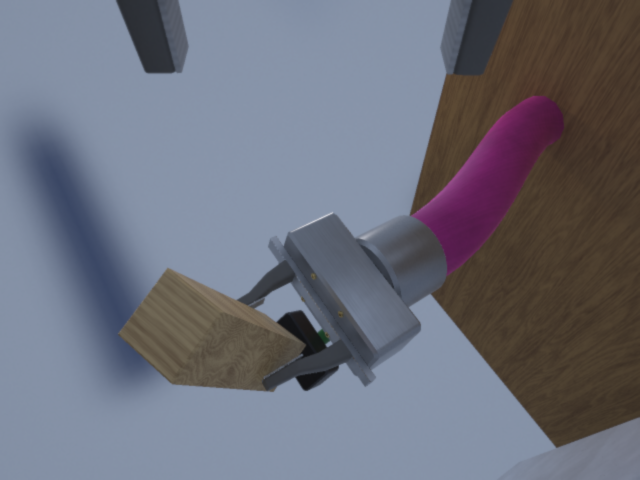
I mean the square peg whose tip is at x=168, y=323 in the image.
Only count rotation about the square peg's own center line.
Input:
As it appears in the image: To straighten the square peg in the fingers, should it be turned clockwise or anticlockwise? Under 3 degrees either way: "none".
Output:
Clockwise
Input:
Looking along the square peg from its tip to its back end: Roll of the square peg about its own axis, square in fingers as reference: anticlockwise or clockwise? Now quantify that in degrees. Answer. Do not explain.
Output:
Anticlockwise, 19 degrees
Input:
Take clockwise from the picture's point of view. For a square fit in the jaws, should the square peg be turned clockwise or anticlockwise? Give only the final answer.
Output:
Clockwise
